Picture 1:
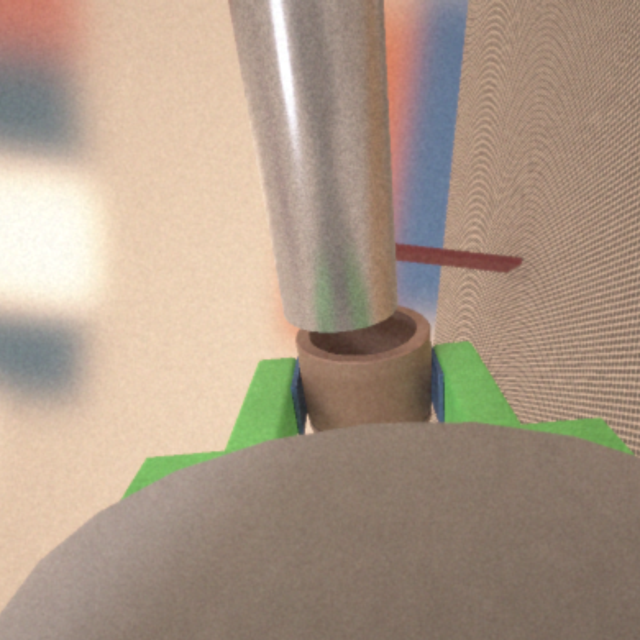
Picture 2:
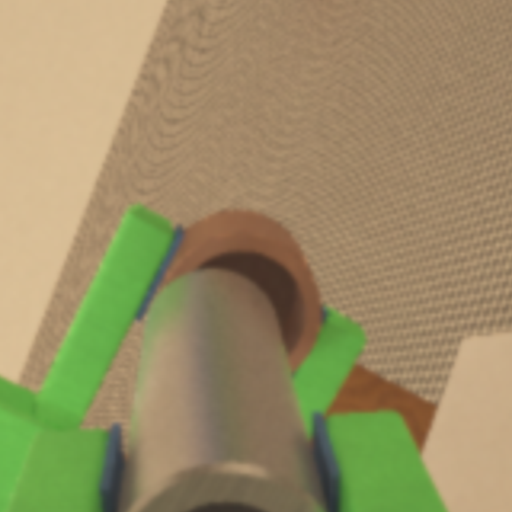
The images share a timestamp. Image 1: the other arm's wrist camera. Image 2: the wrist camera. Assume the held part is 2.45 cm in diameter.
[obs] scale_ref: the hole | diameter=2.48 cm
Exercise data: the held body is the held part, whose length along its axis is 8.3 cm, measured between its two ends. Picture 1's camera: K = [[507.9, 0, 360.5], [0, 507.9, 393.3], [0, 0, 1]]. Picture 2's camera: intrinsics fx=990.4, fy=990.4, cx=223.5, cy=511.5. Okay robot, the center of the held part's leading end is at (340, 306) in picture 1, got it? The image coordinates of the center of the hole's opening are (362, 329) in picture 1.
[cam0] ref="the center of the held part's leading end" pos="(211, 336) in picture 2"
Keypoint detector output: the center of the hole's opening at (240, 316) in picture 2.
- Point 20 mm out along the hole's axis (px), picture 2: (245, 349)
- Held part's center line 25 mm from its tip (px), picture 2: (214, 383)
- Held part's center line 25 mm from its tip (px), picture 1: (327, 183)
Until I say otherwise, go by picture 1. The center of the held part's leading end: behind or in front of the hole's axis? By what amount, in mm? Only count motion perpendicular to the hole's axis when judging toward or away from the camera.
4 mm in front
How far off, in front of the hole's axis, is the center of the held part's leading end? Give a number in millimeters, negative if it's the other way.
4
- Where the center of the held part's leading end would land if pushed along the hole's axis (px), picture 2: (211, 324)
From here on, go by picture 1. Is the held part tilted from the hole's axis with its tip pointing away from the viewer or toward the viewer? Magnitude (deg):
0°
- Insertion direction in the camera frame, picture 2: [-0.03, -0.46, 0.89]
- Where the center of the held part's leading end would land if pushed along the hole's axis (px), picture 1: (344, 338)
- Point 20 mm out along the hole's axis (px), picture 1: (354, 242)
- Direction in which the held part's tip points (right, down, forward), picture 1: [0.08, 0.84, 0.54]
